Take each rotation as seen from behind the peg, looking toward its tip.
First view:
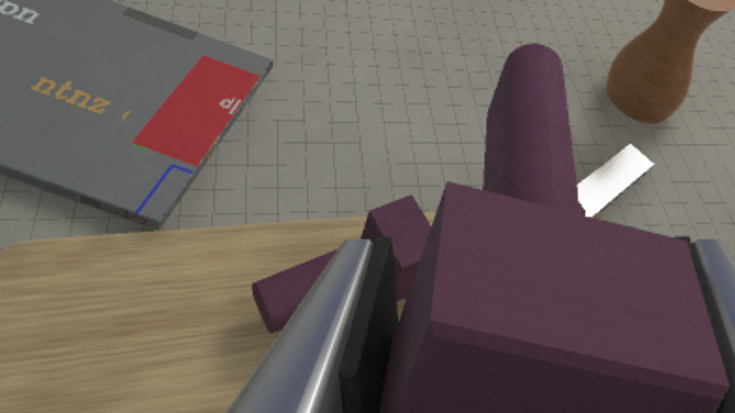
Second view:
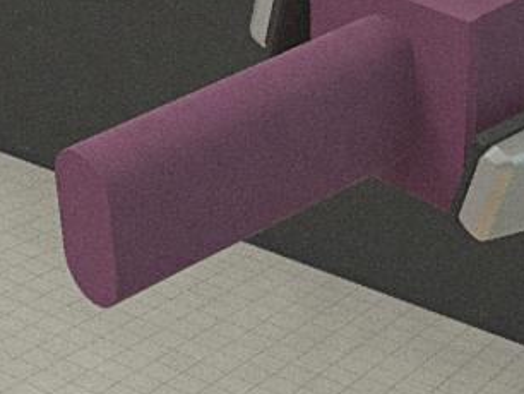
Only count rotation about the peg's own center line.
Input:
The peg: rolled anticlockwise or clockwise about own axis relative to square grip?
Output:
Clockwise
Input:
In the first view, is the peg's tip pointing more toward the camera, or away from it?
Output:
Away
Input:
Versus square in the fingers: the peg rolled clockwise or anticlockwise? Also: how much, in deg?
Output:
Clockwise, 18 degrees
